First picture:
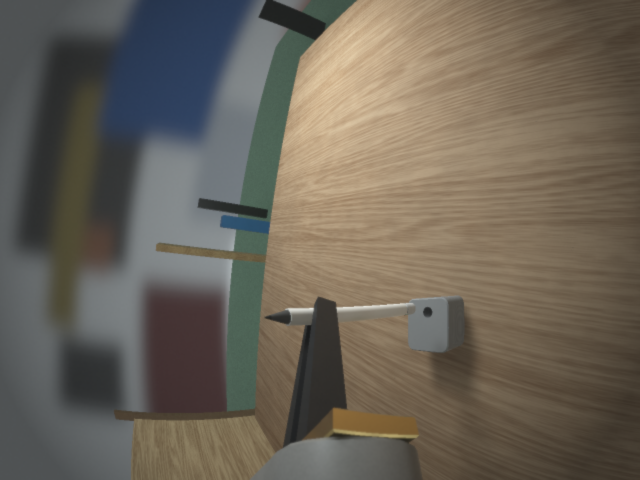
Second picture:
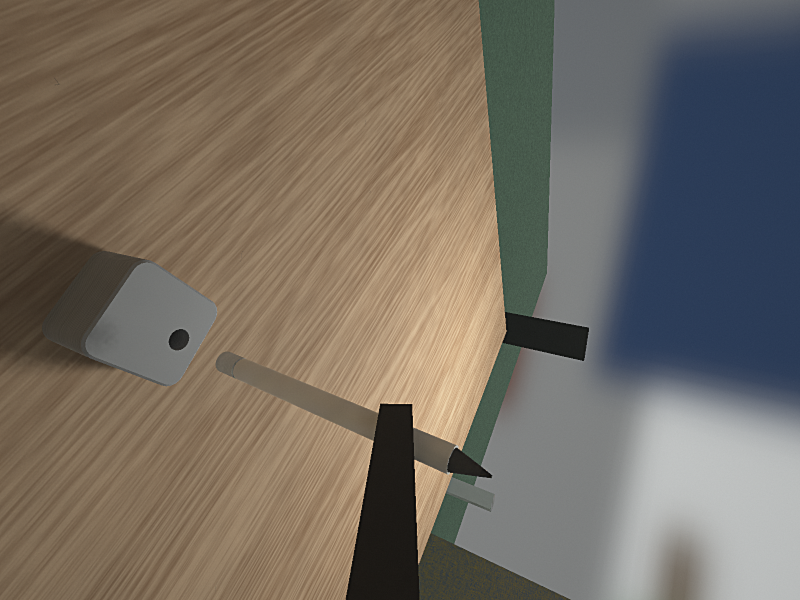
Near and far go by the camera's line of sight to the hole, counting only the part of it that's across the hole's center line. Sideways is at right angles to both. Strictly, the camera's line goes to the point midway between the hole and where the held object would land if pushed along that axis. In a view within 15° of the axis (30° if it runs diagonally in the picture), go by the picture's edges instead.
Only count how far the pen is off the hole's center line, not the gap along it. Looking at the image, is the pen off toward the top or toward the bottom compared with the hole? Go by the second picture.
It's off toward the bottom of the image.
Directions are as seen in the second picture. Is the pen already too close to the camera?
No
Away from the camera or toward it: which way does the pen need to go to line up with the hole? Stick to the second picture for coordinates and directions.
toward
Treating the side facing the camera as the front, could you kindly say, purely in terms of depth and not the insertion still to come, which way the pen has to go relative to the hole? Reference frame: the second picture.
Toward the front
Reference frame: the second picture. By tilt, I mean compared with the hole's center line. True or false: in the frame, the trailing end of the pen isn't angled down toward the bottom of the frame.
False
